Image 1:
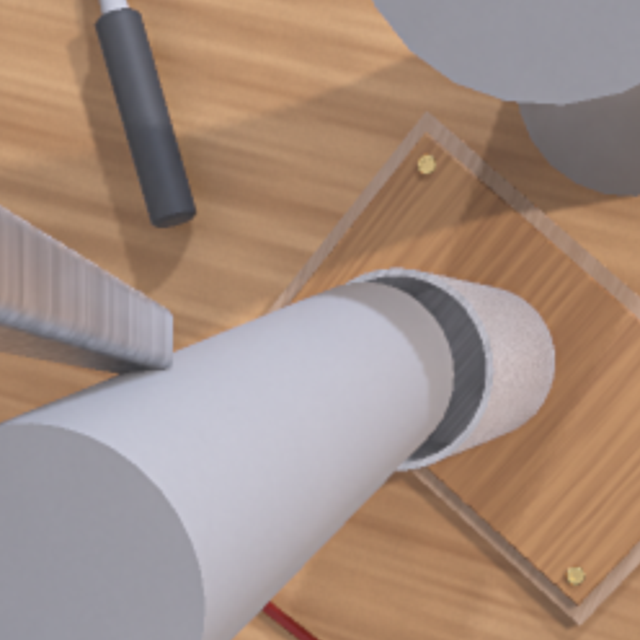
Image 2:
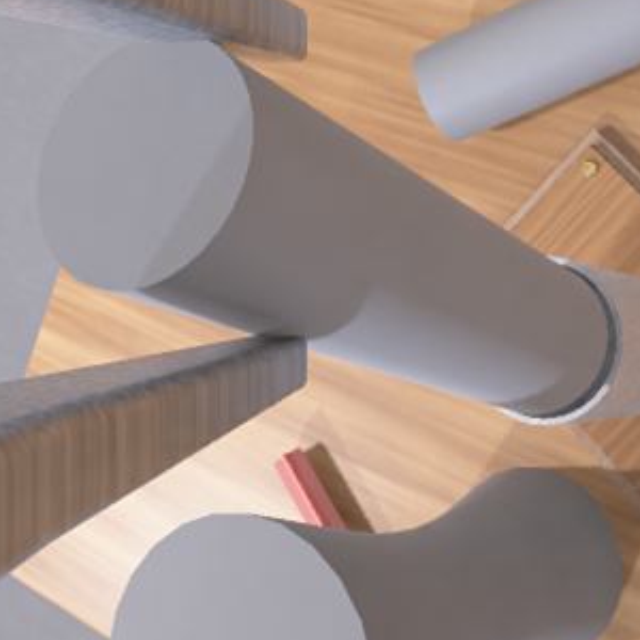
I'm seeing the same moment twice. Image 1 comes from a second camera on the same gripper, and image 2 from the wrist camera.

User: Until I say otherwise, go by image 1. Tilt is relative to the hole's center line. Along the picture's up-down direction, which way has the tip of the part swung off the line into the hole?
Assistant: Upward
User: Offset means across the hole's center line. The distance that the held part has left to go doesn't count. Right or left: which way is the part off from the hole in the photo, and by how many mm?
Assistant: Left, 2.7 mm
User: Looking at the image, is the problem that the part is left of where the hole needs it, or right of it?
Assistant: It's left of it.
